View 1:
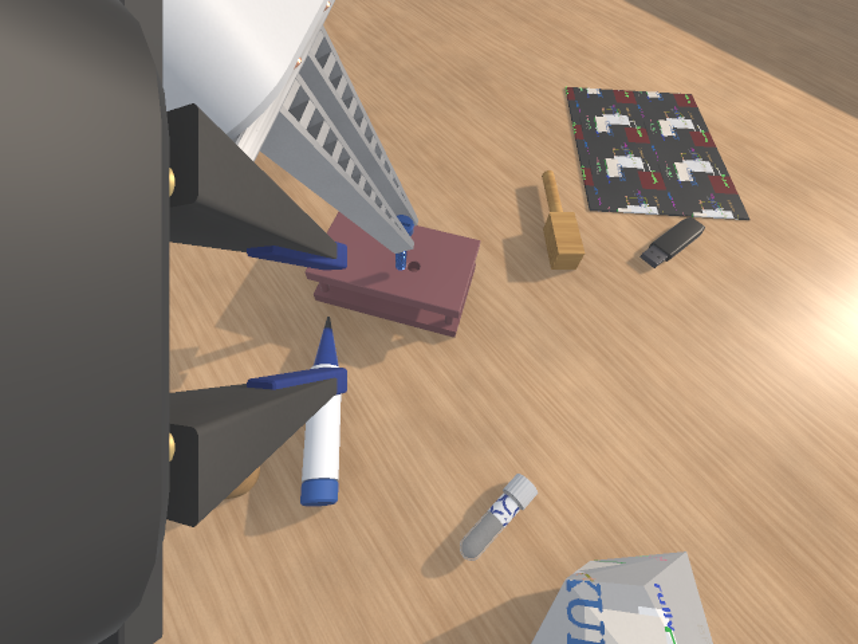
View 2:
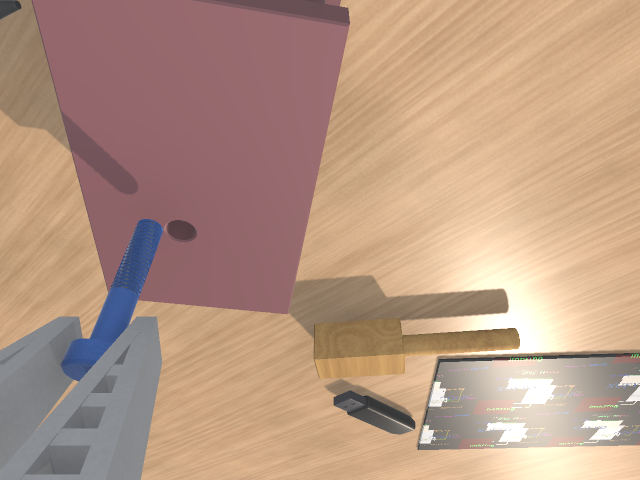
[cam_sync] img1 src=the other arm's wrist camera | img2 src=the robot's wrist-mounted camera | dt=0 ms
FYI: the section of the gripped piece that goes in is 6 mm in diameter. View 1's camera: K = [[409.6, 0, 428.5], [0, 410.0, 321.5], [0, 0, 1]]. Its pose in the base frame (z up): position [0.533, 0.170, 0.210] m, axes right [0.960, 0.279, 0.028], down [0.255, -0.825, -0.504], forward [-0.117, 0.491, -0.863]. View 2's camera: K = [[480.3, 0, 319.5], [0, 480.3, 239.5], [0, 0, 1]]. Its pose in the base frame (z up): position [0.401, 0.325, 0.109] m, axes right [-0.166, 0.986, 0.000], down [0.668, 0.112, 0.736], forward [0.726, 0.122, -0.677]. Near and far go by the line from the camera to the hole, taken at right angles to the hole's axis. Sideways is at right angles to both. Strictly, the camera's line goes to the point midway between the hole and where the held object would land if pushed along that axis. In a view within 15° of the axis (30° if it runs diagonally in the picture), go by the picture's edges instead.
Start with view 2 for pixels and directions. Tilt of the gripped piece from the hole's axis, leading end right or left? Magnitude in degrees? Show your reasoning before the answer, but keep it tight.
Leading end at [150, 226]
30 mm back along its center line: [103, 347]
If it were straight, that would be at [111, 343]
The difference has a component of 7.2 px left
At about 5.73 px/mm, that's 7.2 / 5.73 = 1.3 mm
Its tail end leans asin(1.3 / 30) = 2° that way, so its leading end points right
Answer: 2 degrees right

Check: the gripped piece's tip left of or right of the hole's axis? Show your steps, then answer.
Leading end at [150, 226], hole at [180, 231]
Gap along the axis ≈ 4.7 mm
Pushed straight in, it lands at [155, 212]
Its miss has a component of 29.7 px left
Scale that way ≈ 4.39 px/mm
Offset = 29.7 / 4.39 = 6.8 mm
Answer: Left

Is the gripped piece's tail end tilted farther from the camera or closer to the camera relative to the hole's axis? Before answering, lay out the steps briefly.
Leading end at [150, 226]
30 mm back along its center line: [103, 347]
If it were straight, that would be at [111, 343]
The difference has a component of 6.4 px farther from the camera
At about 2.6 px/mm, that's 6.4 / 2.6 = 2.5 mm
Its tail end leans asin(2.5 / 30) = 5° that way, so its leading end points closer to the camera
Answer: Farther

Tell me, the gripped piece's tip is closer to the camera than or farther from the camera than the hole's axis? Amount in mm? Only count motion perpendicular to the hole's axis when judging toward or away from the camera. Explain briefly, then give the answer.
View 2: leading end at [150, 226], hole at [180, 231]
View 1: leading end at [400, 266], hole at [413, 266]
Let g be the gap along the axis, d the offset away from view 2's camera, and s the offset to the right in view 2
s ≈ -6.8 mm
In view 2 it looks 0.7 mm out along the axis: 0.75 g + 0.66 d + 0.02 s = 0.7
In view 1 it looks 0.1 mm out along the axis: 0.62 g - 0.42 d + 0.67 s = 0.1
Solving: g = 4.7 mm, d = -4.1 mm
Answer: 4.1 mm closer
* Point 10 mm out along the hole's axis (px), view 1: [413, 254]
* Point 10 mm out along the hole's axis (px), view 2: [172, 262]
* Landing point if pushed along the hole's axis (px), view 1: [400, 271]
